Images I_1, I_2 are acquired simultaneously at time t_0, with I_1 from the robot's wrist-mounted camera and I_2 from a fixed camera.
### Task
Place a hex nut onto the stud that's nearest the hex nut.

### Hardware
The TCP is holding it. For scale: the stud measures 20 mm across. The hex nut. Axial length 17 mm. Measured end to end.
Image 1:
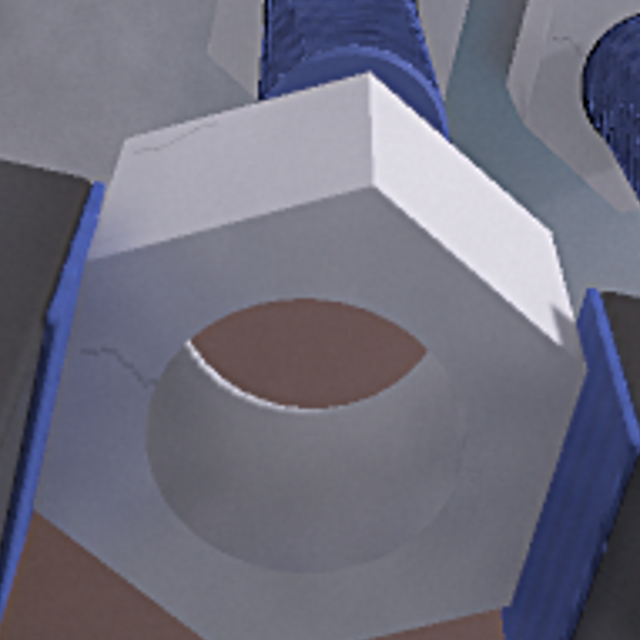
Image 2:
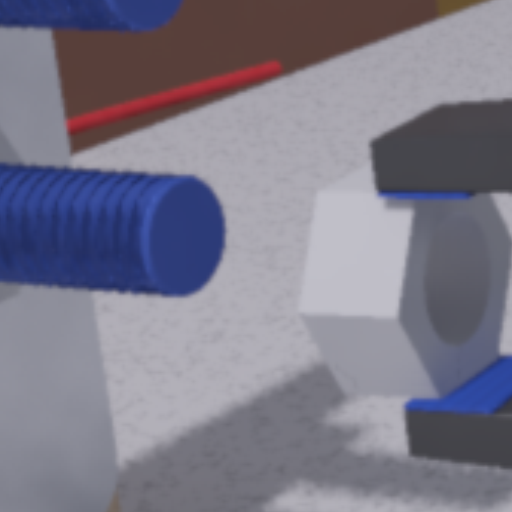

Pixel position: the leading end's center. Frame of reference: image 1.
[311, 291]
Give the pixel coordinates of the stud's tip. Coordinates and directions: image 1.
[352, 143]
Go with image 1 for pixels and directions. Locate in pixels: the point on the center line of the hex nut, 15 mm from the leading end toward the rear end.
[305, 419]
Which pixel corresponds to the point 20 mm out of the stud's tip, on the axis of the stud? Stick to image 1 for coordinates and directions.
[359, 227]
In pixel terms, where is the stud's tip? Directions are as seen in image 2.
[188, 236]
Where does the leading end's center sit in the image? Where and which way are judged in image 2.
[360, 274]
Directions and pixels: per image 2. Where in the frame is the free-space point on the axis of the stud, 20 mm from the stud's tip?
[288, 244]
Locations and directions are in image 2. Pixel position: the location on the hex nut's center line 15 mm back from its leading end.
[446, 278]
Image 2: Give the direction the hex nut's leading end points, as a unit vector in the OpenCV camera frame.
[-0.94, -0.02, 0.34]
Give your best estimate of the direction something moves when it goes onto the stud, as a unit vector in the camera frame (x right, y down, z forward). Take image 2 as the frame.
[-0.90, -0.05, 0.43]
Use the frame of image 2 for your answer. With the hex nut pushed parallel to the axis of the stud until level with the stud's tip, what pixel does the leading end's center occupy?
[193, 261]
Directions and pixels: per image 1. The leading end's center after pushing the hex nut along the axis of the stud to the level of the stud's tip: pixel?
[310, 138]
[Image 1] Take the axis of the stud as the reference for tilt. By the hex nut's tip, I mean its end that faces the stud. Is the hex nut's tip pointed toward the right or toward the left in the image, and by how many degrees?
Toward the right, 1.8°
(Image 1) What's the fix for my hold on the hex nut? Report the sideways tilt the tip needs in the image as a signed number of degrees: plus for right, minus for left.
-1.8°
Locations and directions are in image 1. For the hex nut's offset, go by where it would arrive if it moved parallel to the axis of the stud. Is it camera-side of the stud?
Yes.
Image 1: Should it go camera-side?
No.
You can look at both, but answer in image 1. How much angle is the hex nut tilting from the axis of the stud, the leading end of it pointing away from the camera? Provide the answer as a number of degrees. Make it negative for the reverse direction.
-6.1
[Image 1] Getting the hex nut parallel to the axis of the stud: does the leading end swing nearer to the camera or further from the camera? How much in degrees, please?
Further, 6.1°
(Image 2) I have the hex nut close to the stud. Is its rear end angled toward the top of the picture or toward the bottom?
Top
